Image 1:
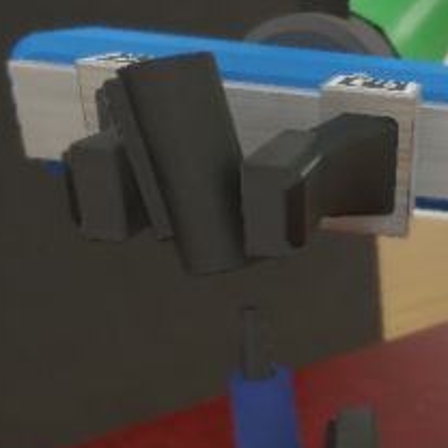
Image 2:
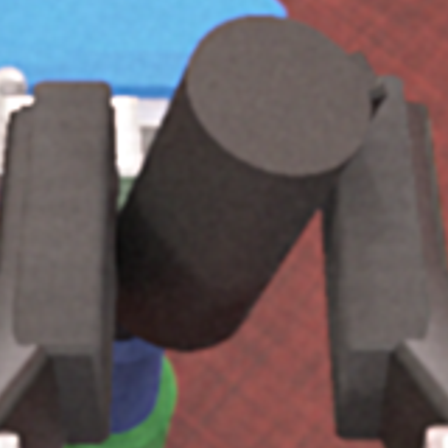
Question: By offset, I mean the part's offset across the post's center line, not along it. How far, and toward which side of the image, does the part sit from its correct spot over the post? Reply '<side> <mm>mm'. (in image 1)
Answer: left 2.2mm
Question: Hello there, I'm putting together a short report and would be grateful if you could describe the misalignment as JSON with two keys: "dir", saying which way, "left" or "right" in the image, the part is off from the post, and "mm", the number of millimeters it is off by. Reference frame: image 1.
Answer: {"dir": "left", "mm": 2.2}
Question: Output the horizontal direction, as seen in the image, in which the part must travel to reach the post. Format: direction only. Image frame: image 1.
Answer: right
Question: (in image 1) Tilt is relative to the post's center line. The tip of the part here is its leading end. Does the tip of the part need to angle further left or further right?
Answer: Further left
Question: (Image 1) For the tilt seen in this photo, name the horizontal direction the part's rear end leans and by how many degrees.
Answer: Left, 9°
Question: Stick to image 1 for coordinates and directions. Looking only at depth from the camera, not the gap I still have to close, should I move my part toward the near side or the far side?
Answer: Toward the near side.
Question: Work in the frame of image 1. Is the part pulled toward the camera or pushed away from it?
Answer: pushed
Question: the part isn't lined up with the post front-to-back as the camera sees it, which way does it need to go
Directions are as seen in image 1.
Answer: forward, toward the camera
